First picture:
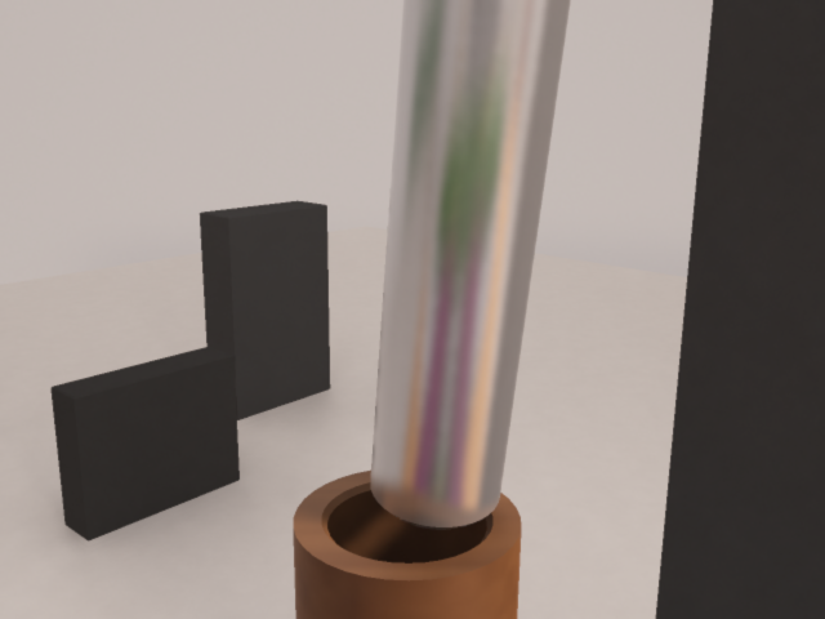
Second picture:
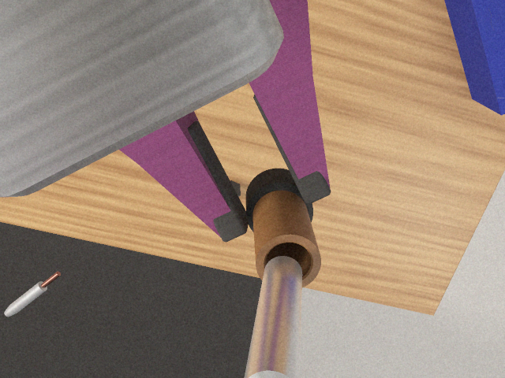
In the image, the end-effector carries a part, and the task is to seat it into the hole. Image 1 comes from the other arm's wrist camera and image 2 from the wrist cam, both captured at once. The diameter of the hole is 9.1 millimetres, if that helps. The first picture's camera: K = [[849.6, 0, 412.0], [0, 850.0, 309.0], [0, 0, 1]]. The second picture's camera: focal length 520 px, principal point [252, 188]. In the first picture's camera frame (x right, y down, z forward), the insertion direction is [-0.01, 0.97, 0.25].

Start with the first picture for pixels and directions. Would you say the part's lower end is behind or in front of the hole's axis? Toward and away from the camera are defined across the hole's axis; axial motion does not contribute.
Behind

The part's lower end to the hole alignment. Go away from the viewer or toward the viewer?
Toward

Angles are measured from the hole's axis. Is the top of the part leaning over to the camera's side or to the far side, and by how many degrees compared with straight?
To the camera's side, 9 degrees.

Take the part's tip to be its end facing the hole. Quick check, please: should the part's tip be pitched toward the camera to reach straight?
Yes

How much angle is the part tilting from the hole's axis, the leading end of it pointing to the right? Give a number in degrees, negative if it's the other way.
-4

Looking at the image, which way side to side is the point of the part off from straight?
Left
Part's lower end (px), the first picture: [434, 496]
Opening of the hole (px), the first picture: [407, 516]
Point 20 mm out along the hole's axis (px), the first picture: [410, 160]
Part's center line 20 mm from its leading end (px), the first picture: [470, 152]
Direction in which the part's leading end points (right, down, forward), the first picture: [-0.08, 0.91, 0.40]
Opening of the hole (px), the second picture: [288, 263]
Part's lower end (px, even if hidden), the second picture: [283, 271]
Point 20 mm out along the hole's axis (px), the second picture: [299, 328]
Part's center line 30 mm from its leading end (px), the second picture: [273, 365]
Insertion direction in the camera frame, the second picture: [-0.03, -0.39, 0.92]
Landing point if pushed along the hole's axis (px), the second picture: [283, 269]
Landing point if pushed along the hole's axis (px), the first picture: [434, 510]
